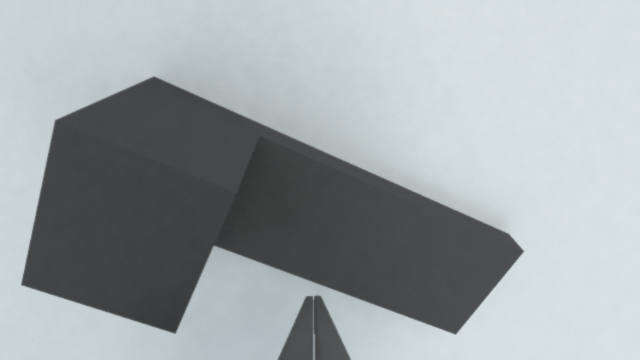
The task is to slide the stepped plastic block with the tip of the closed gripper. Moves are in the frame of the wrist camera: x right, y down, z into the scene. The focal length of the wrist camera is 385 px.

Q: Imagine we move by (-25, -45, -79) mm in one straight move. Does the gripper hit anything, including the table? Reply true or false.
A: false

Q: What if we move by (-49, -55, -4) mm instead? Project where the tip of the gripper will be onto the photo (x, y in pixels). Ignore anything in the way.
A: (141, 112)
